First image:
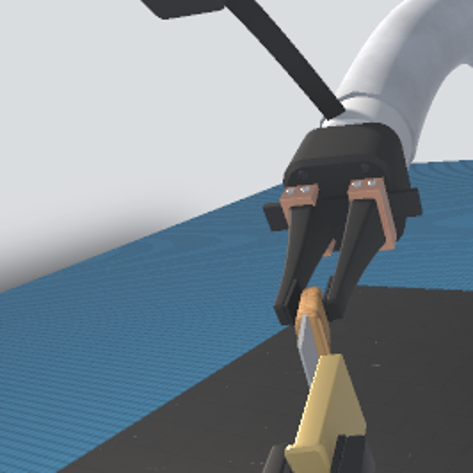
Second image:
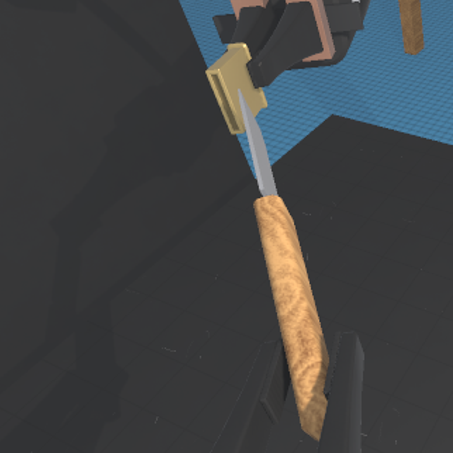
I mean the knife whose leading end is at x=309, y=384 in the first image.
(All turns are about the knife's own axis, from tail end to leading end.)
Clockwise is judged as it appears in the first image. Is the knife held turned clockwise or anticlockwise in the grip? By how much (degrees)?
3.0° anticlockwise
